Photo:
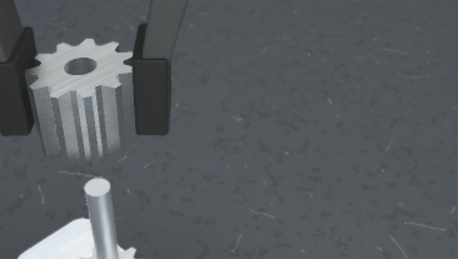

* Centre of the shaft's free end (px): (97, 187)
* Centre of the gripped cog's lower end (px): (89, 132)
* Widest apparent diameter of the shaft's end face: 26 px
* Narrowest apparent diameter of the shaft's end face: 18 px
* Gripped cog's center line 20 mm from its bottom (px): (81, 73)
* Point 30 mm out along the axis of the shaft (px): (86, 110)
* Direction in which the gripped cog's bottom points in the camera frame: [-0.02, 0.62, 0.79]
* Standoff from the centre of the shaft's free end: 22.7 mm
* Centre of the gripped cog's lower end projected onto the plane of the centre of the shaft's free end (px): (96, 188)
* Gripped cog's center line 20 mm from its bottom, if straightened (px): (81, 73)
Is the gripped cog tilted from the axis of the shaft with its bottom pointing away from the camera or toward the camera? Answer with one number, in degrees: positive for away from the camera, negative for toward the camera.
0
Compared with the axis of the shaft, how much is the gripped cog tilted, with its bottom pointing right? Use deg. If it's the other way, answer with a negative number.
0
